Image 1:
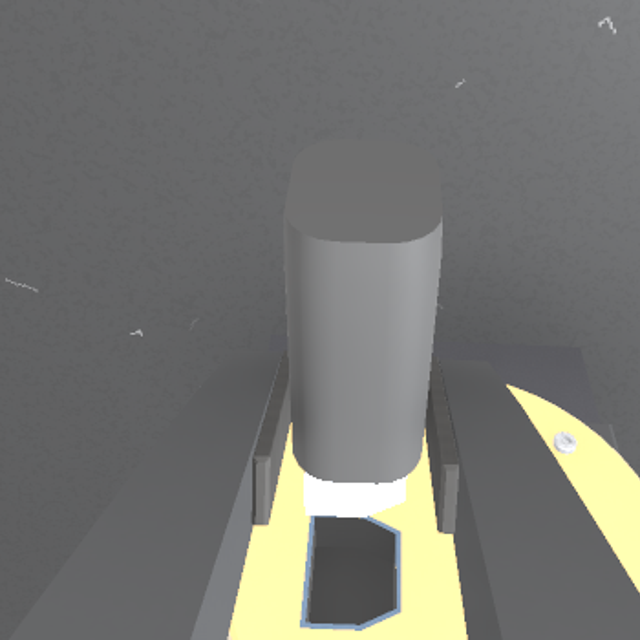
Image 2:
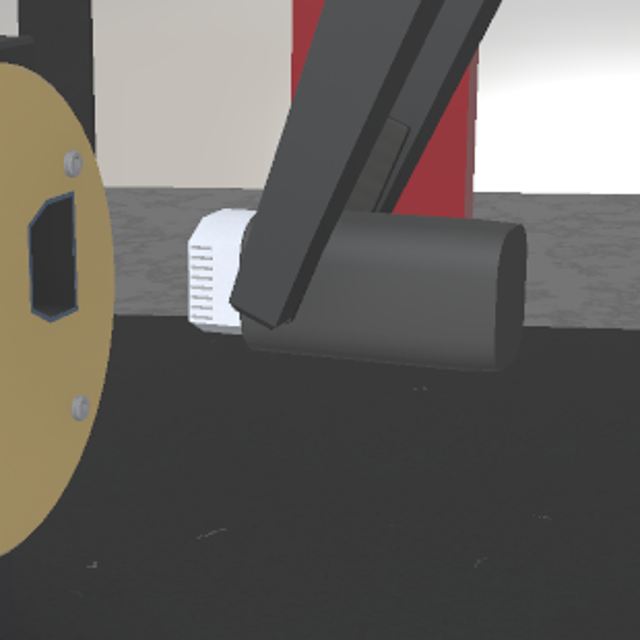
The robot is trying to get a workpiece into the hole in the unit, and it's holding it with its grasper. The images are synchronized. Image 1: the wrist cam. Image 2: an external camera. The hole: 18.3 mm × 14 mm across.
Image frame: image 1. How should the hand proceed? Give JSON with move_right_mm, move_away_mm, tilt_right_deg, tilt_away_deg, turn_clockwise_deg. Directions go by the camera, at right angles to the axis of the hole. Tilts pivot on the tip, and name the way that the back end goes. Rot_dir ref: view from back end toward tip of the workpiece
{"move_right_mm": 0.0, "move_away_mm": 0.0, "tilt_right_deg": 0, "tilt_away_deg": 0, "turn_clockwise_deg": 0}
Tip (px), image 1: (357, 462)
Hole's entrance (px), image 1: (353, 568)
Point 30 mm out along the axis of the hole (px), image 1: (358, 448)
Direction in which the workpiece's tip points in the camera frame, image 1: [-0.03, 0.83, 0.56]
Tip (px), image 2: (205, 273)
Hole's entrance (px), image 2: (53, 260)
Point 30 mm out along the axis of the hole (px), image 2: (224, 274)
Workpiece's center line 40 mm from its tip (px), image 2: (458, 293)
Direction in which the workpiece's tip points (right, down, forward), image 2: [-0.90, -0.12, 0.41]
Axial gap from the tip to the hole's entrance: 27 mm
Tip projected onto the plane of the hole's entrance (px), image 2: (53, 260)
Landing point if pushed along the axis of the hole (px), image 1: (353, 568)
